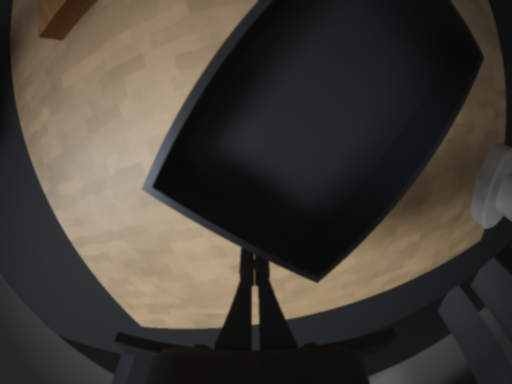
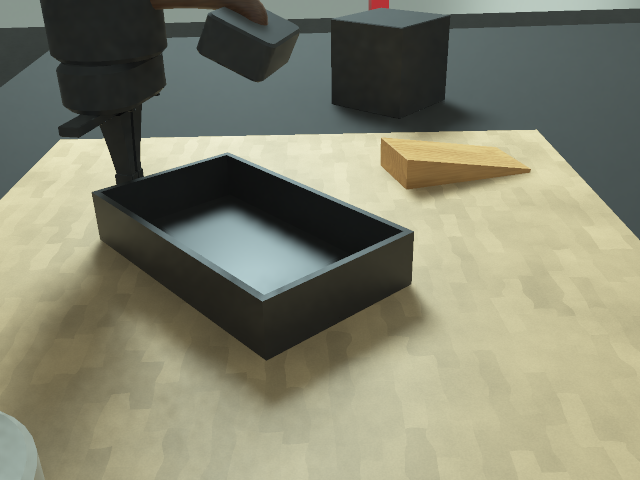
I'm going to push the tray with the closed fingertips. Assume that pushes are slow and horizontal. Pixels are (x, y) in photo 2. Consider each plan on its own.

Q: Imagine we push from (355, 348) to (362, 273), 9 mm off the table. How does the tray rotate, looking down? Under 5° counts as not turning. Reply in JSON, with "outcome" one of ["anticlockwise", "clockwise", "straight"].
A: {"outcome": "anticlockwise"}

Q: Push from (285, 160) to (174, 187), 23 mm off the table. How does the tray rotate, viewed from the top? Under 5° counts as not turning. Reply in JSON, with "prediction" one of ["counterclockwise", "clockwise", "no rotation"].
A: {"prediction": "counterclockwise"}

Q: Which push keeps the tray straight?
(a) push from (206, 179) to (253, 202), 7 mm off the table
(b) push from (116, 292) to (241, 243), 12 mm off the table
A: (b)

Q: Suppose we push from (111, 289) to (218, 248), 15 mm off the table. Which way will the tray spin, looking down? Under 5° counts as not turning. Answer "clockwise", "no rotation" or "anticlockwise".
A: no rotation

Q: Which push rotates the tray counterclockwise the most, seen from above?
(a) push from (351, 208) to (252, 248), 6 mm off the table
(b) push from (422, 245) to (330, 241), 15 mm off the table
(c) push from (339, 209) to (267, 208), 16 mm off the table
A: (c)
